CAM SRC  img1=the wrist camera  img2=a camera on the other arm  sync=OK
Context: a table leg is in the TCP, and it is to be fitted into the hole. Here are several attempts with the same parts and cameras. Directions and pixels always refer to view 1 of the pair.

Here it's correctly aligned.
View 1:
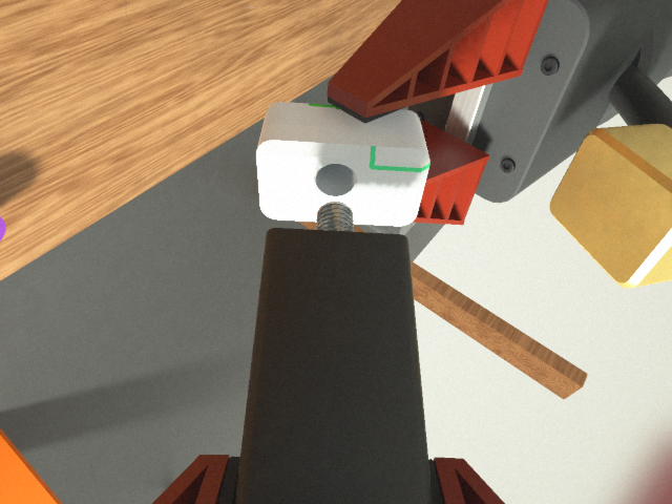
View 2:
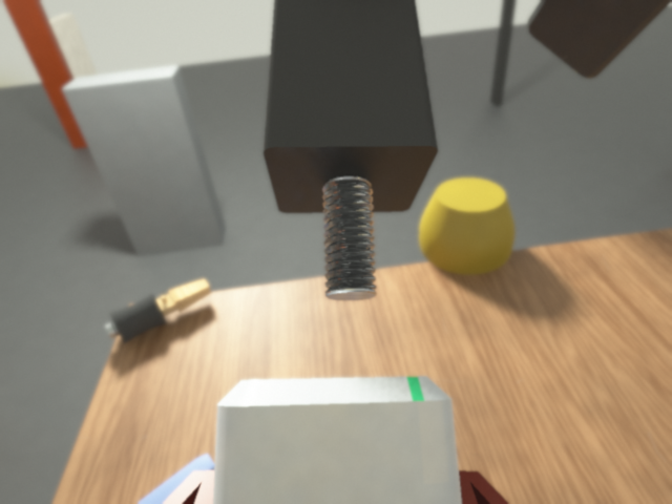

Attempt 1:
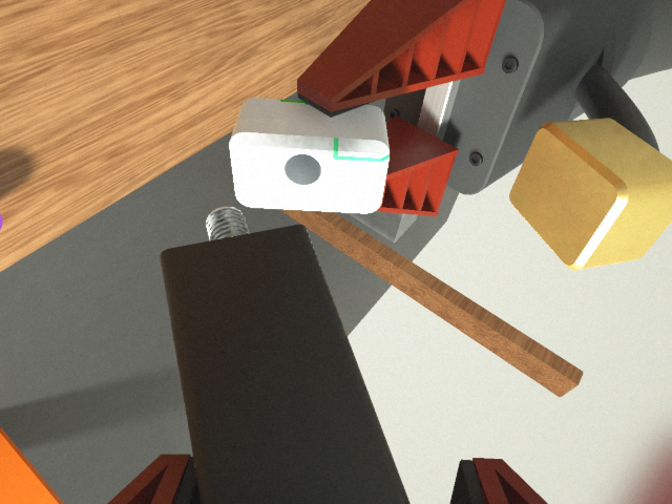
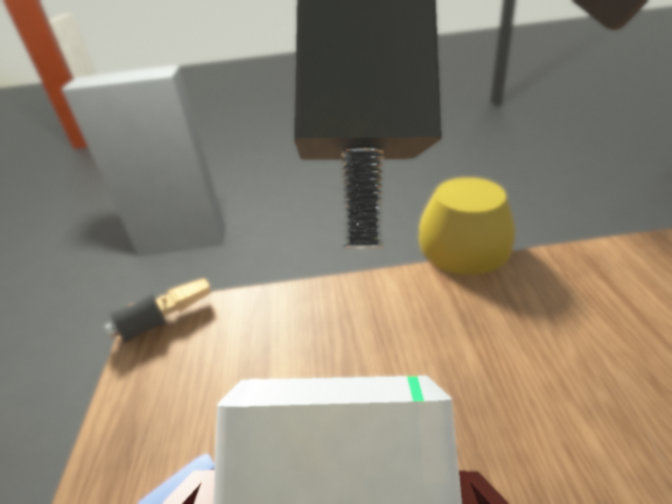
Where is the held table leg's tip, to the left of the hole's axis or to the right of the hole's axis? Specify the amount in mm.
left, 15.1 mm
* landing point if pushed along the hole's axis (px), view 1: (243, 155)
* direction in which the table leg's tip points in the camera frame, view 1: [-0.33, -0.69, 0.64]
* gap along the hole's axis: 23.8 mm

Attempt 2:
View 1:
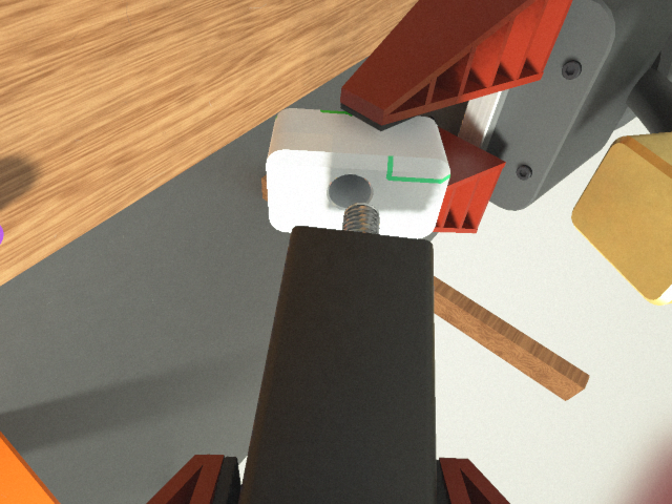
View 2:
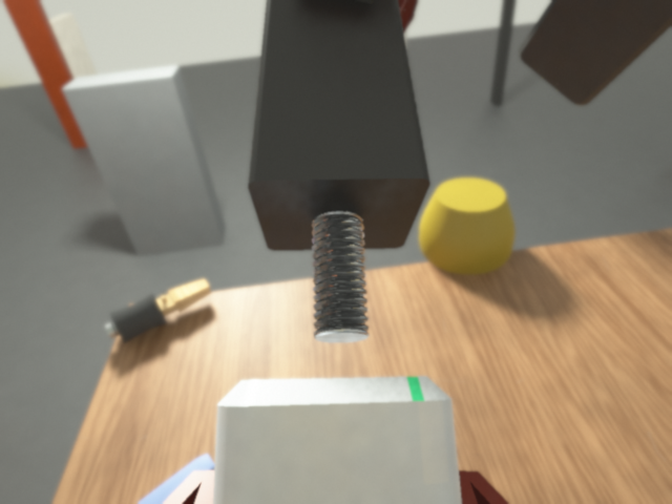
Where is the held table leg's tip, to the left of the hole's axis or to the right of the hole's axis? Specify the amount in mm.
right, 2.4 mm
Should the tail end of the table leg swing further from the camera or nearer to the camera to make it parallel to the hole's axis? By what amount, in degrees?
0°
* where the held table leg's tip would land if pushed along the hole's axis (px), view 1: (361, 199)
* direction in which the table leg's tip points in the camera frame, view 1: [0.10, -0.71, 0.70]
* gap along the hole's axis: 5.4 mm
